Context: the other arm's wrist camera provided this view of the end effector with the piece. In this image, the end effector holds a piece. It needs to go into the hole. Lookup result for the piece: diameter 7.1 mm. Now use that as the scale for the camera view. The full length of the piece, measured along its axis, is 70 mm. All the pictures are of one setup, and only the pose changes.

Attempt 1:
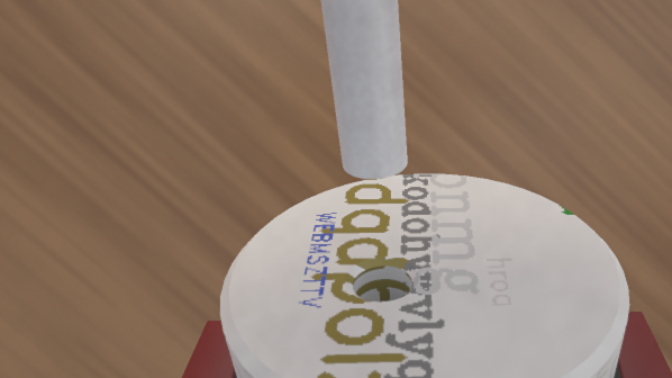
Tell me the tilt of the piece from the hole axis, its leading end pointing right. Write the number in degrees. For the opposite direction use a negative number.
+1
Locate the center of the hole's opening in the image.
(382, 278)

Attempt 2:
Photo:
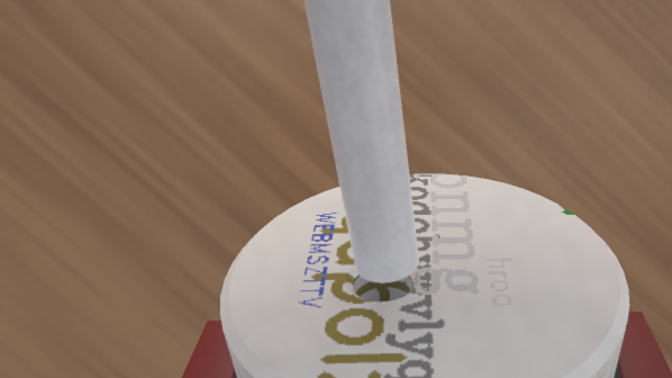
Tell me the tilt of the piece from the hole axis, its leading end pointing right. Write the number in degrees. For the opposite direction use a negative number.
+4
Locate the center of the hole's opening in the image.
(382, 278)

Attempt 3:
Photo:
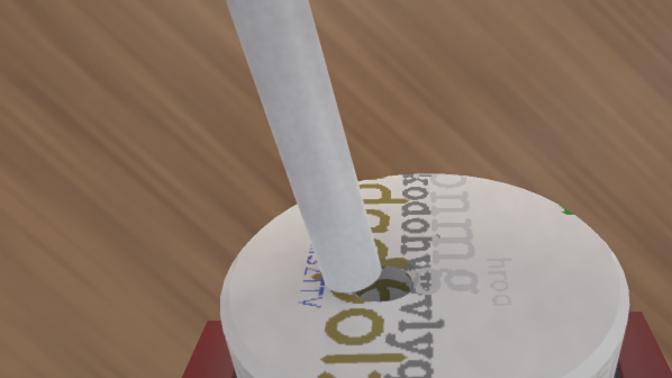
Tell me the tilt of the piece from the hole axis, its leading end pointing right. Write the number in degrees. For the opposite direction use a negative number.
+9
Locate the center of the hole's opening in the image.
(382, 278)

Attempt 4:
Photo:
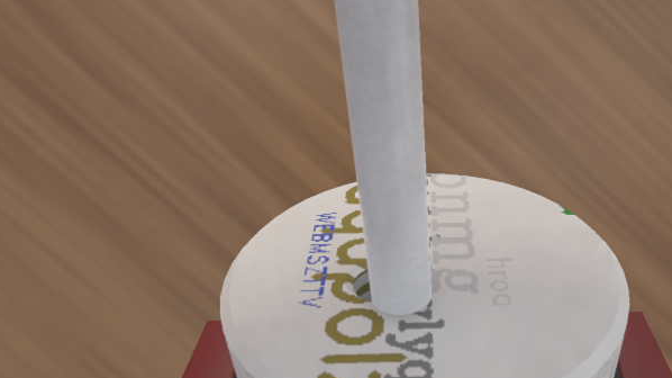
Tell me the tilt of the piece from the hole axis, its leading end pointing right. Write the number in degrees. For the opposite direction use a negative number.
+1
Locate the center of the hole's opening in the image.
(382, 278)

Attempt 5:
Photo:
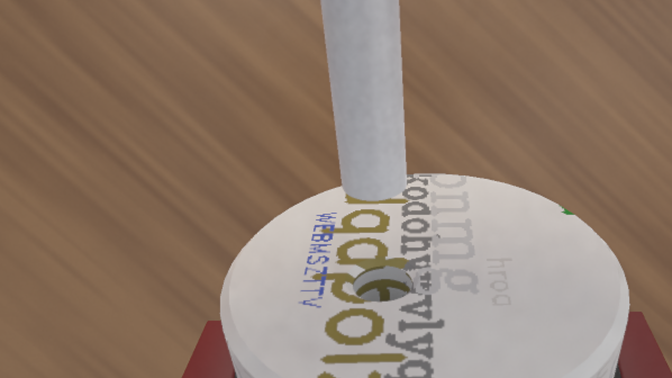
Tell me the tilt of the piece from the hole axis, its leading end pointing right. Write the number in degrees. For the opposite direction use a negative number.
0
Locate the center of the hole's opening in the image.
(382, 278)
